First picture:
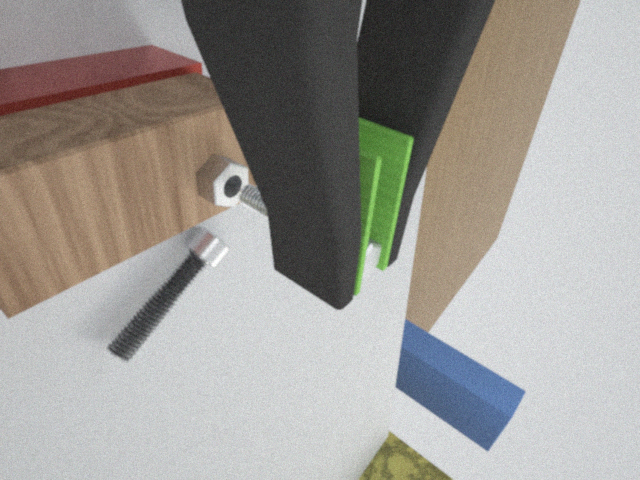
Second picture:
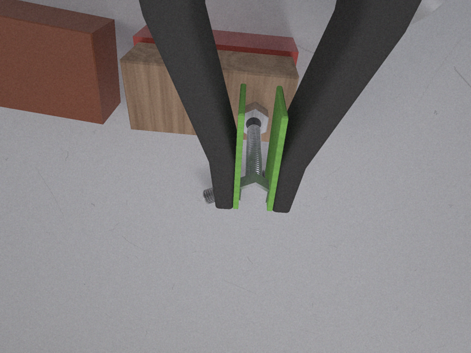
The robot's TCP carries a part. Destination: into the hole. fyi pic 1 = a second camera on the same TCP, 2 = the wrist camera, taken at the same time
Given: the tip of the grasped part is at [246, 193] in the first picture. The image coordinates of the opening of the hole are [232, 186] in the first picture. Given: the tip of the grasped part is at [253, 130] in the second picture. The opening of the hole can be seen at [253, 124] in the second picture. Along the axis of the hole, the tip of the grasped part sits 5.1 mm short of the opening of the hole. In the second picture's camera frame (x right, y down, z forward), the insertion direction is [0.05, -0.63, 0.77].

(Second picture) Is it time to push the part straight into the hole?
Yes. It's lined up and straight, so push it straight in.
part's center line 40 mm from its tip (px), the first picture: [366, 261]
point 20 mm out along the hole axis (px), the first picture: [285, 215]
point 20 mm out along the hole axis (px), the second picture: [253, 149]
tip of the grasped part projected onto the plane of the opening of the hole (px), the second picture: [253, 124]
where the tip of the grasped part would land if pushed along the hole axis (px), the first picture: [233, 186]
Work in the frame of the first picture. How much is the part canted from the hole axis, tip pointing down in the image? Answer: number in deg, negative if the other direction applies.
0
